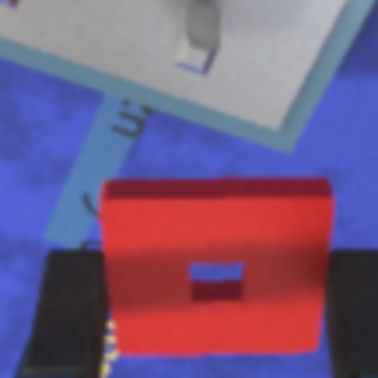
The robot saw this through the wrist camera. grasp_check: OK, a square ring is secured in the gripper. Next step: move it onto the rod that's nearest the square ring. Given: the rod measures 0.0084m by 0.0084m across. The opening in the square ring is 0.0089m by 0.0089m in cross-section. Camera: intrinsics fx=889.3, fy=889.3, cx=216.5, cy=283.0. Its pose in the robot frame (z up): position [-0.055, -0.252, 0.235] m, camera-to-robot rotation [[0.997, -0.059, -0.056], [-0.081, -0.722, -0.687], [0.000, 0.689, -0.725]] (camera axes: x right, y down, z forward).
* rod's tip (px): [195, 58]
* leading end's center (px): [216, 260]
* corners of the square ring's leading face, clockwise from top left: [100, 178], [331, 174], [314, 329], [118, 333]
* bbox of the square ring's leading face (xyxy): [100, 174, 331, 333]
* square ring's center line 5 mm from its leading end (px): [217, 281]
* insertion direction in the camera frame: [0.00, -0.69, 0.72]
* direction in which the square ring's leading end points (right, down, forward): [-0.02, -0.71, 0.71]
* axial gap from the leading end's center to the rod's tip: 63.3 mm
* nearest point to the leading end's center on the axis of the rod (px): [189, 250]
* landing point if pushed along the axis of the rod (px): [216, 68]
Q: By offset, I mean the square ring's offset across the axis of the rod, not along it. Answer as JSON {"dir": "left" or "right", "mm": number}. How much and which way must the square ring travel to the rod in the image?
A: {"dir": "left", "mm": 4.6}
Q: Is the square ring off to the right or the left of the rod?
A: It's off to the right.
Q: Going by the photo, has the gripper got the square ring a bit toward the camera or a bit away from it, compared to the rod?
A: A bit away from the camera, 2.2 mm.
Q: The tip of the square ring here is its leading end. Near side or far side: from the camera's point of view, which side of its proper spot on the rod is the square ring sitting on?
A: Far side
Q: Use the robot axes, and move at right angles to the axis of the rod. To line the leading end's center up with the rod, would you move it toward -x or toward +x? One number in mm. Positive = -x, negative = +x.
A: 4.3
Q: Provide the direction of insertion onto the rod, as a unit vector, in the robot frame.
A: [0.00, 0.00, -1.00]
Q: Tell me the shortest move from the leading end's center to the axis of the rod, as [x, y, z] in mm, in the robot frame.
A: [-4.3, 2.7, 0.0]
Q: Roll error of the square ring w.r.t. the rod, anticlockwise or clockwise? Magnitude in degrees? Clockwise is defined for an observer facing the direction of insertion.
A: anticlockwise, 22°
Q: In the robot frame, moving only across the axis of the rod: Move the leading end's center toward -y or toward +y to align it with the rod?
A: +y
